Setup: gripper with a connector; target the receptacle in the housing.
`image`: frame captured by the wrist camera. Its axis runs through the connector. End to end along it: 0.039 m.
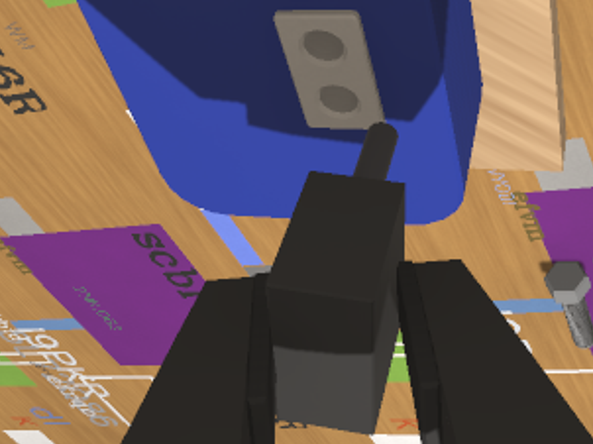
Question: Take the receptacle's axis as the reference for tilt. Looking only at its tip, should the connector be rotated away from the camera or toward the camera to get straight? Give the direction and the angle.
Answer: Toward the camera, 11°
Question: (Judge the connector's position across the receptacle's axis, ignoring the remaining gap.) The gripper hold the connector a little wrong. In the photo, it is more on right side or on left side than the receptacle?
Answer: Right side
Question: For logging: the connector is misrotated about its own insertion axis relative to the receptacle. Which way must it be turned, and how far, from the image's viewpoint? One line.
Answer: counterclockwise 8 degrees
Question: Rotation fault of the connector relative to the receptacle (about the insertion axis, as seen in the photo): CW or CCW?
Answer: CW
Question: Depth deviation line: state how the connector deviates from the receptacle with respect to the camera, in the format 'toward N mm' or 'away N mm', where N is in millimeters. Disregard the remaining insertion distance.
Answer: away 1.0 mm
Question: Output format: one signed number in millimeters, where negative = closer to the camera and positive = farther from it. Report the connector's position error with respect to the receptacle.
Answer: 1.0
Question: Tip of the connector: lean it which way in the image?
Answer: Left
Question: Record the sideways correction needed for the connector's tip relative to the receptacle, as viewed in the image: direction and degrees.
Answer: Left, 2°
